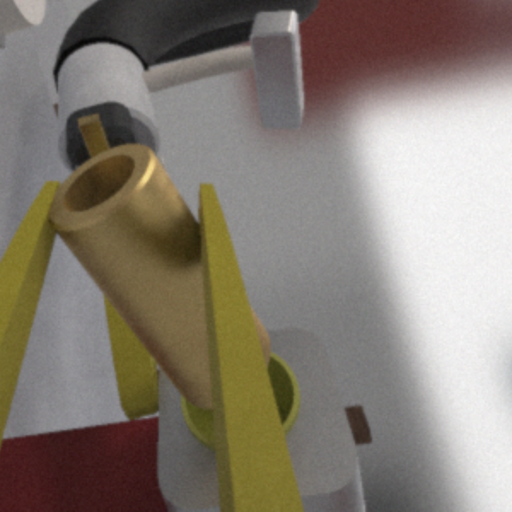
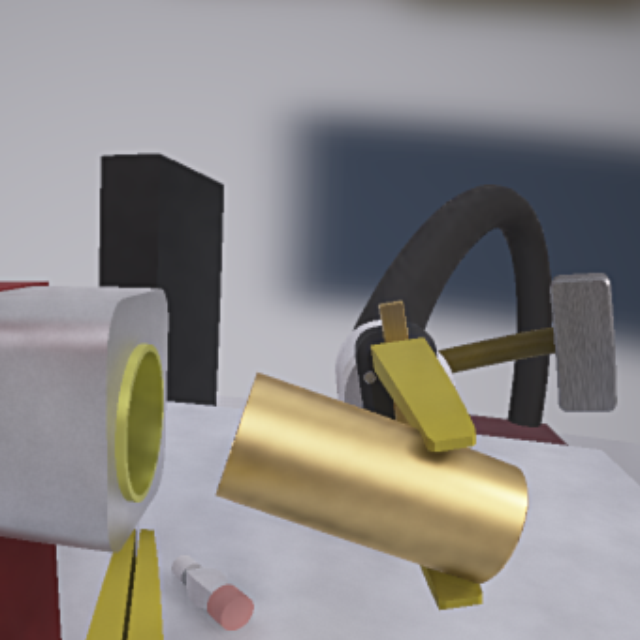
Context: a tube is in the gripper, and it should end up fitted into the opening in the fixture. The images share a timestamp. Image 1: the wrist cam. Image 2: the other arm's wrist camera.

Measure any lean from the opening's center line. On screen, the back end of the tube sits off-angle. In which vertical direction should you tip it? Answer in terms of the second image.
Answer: Up
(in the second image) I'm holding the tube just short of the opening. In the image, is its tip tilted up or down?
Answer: Up
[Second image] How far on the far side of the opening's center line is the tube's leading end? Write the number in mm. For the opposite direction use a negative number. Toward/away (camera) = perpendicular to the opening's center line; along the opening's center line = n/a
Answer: +5
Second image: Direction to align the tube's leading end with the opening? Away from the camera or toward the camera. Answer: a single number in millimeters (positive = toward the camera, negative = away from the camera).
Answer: +5
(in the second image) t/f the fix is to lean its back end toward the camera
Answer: true
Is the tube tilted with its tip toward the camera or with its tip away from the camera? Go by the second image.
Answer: It's tilted 6° with its tip toward the camera.
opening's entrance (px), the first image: (238, 393)
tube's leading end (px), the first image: (221, 358)
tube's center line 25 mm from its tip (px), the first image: (185, 306)
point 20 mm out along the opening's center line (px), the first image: (227, 351)
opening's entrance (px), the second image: (146, 423)
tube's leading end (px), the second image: (236, 433)
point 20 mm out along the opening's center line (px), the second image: (224, 430)
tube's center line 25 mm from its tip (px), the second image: (328, 465)
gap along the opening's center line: 22 mm
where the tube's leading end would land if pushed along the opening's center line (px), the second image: (150, 426)
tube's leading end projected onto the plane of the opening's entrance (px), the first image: (234, 405)
